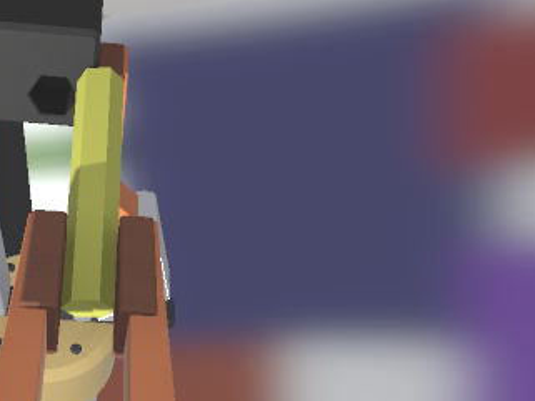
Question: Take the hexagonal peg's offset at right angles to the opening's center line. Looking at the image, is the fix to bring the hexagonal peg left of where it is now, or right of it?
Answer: The fix is to bring it left.
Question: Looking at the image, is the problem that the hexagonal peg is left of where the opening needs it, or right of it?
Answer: It's right of it.
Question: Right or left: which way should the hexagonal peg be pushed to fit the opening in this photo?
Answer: It should be pushed to the left.
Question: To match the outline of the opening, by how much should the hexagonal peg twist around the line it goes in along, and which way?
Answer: Clockwise, 8°.
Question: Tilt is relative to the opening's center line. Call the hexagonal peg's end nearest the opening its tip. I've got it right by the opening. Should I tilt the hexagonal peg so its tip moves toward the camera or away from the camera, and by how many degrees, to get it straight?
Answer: Tip away from the camera, 19°
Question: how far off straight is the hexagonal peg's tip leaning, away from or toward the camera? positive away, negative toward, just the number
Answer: -19°
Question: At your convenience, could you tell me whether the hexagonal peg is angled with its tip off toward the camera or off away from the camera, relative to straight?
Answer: Toward
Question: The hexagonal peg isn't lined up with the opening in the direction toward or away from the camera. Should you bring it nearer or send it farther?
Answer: Farther
